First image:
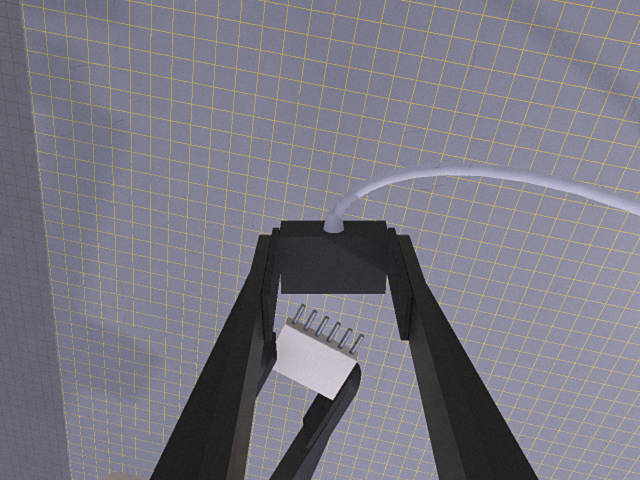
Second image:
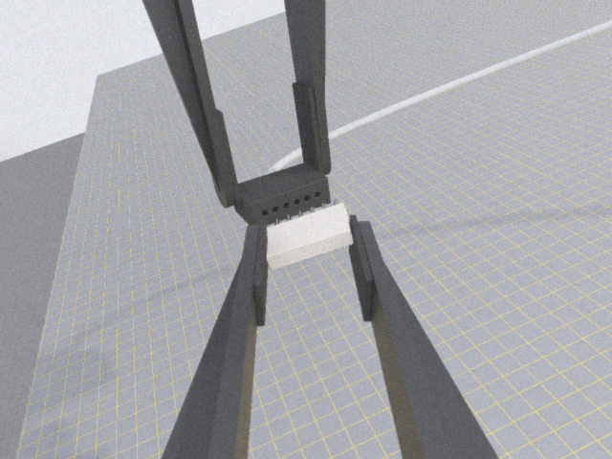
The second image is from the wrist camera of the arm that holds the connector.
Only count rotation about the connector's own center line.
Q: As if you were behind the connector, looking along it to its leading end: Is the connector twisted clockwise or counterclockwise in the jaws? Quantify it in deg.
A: Counterclockwise, 18 degrees
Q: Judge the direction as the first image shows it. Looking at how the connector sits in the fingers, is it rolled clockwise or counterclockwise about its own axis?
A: Clockwise
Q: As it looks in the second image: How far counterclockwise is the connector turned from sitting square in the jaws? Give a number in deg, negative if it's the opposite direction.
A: +18
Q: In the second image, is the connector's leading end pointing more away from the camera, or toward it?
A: Away
